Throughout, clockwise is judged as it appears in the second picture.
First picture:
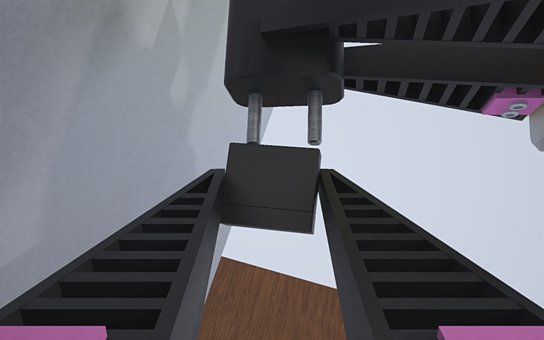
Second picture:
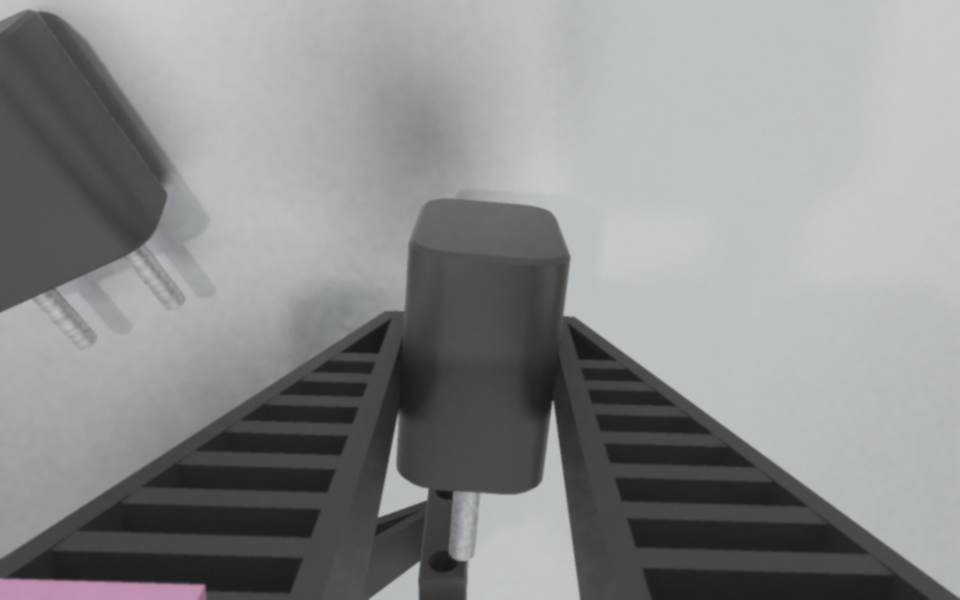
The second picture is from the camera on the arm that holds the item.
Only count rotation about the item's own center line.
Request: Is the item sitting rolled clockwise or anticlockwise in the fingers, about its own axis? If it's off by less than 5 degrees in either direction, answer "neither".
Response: neither
